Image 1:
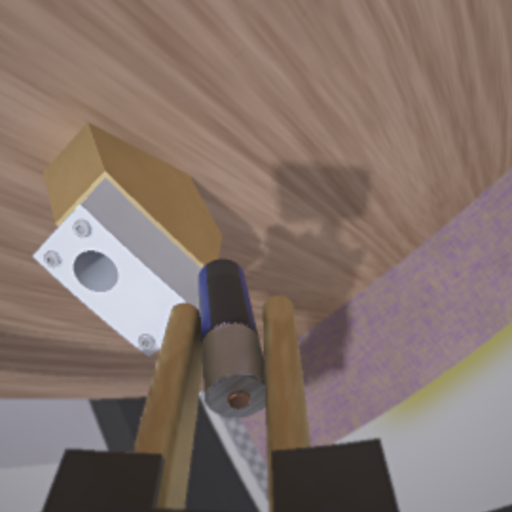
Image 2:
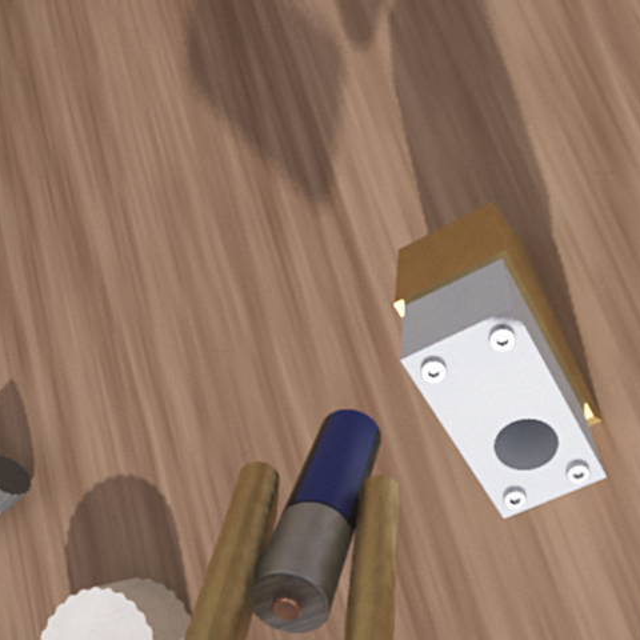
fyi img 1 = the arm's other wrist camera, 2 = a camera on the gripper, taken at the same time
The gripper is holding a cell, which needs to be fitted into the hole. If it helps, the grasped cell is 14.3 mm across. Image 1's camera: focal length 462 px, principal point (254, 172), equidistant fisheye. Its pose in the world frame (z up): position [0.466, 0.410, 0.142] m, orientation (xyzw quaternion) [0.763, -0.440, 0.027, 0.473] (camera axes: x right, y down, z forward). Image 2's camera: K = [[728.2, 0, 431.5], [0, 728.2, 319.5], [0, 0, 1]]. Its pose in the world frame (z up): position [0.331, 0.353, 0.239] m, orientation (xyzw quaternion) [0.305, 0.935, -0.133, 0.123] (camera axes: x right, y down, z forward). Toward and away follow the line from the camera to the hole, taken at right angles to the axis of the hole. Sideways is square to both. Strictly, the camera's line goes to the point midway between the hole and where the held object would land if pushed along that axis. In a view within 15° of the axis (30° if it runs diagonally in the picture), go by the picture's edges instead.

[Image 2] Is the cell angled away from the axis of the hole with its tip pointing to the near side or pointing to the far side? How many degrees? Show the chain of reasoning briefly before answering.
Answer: Tip at (351, 434)
50 mm back along its center line: (287, 604)
If it were straight, that would be at (325, 615)
The difference has a component of 9.6 px to the near side
At about 4.18 px/mm, that's 9.6 / 4.18 = 2.3 mm
Its back end leans asin(2.3 / 50) = 3° that way, so its tip points to the far side
Final answer: far side, 3 degrees
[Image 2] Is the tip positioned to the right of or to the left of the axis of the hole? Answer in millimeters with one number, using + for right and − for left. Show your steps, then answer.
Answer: Tip at (351, 434), hole at (526, 445)
Gap along the axis ≈ 6.0 mm
Pushed straight in, it lands at (353, 419)
Its miss has a component of 171.9 px left
Scale that way ≈ 4.17 px/mm
Offset = 171.9 / 4.17 = 41.2 mm
Final answer: -41.2
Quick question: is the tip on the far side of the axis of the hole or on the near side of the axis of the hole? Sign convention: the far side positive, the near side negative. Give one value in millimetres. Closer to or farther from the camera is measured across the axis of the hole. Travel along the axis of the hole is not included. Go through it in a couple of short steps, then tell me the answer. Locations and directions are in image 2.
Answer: Image 2: tip at (351, 434), hole at (526, 445)
Image 1: tip at (221, 278), hole at (95, 271)
Let g be the gap along the axis, d the offset away from image 2's camera, and s the offset to the right in image 2
s ≈ -41.2 mm
In image 2 it looks -9.5 mm out along the axis: 0.62 g + 0.77 d + 0.14 s = -9.5
In image 1 it looks -17.7 mm out along the axis: 0.58 g - 0.51 d + 0.63 s = -17.7
Solving: g = 5.8 mm, d = -9.5 mm
Final answer: -9.5
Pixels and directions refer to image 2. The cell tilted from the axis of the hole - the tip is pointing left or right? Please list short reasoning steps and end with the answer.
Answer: Tip at (351, 434)
50 mm back along its center line: (287, 604)
If it were straight, that would be at (325, 615)
The difference has a component of 36.6 px left
At about 5.93 px/mm, that's 36.6 / 5.93 = 6.2 mm
Its back end leans asin(6.2 / 50) = 7° that way, so its tip points right
Final answer: right
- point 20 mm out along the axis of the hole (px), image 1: (75, 305)
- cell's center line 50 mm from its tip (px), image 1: (238, 398)
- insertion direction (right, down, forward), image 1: [0.00, -0.31, 0.95]
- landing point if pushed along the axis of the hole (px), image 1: (222, 268)
